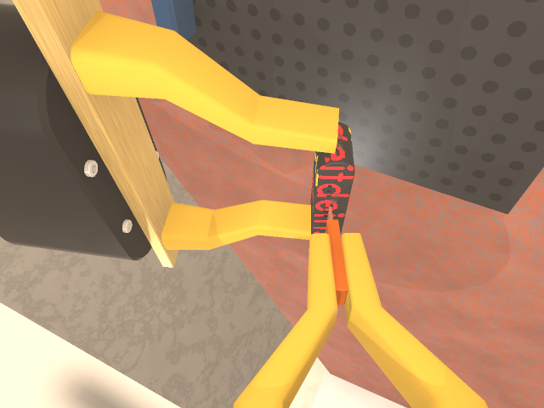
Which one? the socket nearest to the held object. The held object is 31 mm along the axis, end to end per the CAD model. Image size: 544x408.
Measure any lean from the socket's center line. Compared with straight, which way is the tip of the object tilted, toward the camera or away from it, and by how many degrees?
Away from the camera, 8°

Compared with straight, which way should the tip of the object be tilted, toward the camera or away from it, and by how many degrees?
Toward the camera, 8°

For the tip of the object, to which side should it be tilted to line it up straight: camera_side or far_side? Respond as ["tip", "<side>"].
["tip", "camera_side"]

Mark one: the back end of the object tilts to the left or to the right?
right

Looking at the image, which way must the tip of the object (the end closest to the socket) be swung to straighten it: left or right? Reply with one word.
right

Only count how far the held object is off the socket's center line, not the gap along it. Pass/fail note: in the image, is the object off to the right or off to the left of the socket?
Off to the right

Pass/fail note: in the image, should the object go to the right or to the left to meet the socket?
To the left

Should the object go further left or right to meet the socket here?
left
